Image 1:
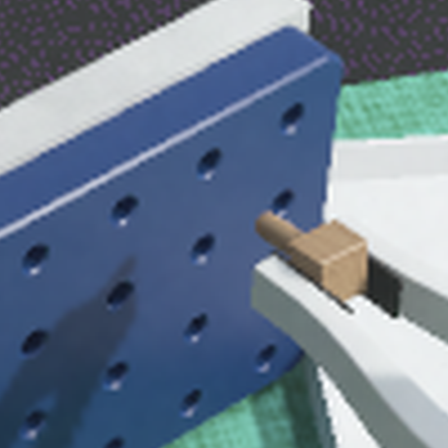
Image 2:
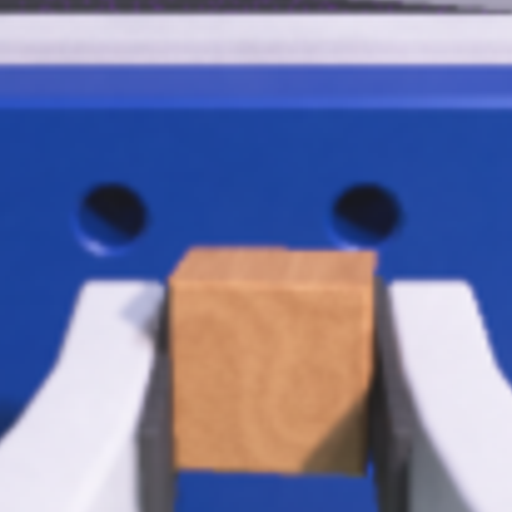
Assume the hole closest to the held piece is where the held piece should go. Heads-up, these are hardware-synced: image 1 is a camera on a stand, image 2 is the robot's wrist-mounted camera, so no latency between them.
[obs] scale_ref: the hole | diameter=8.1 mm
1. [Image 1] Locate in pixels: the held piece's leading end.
(259, 220)
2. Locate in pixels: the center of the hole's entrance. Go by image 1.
(209, 163)
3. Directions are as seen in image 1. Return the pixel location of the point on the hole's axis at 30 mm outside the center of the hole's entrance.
(286, 221)
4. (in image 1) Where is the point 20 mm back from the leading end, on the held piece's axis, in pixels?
(308, 252)
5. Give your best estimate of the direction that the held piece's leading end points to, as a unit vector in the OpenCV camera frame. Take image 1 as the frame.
[-0.55, -0.51, 0.67]
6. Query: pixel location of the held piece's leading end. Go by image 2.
(300, 282)
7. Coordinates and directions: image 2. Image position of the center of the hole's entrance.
(364, 219)
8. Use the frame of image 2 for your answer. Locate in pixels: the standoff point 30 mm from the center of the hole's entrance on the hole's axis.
(381, 320)
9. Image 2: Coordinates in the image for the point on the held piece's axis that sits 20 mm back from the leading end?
(284, 332)
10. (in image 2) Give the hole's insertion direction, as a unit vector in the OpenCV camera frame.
[0.00, -0.33, 0.94]
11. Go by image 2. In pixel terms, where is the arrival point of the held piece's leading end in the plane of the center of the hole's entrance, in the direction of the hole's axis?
(296, 192)
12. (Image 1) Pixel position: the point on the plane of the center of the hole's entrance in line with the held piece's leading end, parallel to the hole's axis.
(187, 166)
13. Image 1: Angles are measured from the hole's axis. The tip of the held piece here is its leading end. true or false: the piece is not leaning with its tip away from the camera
false
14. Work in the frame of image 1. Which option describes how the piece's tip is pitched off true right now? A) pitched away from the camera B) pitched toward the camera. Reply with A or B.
A
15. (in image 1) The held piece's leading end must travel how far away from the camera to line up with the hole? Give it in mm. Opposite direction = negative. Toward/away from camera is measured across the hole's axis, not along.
7.8
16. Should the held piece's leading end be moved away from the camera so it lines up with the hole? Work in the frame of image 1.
yes
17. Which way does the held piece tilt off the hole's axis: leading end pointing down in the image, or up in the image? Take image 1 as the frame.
down
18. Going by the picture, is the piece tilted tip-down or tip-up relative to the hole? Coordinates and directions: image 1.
tip-down
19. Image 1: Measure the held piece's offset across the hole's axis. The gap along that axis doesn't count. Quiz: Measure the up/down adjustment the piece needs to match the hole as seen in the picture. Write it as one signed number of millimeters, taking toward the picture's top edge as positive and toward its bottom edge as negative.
+4.0 mm
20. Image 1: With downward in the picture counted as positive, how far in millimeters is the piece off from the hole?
+4.0 mm
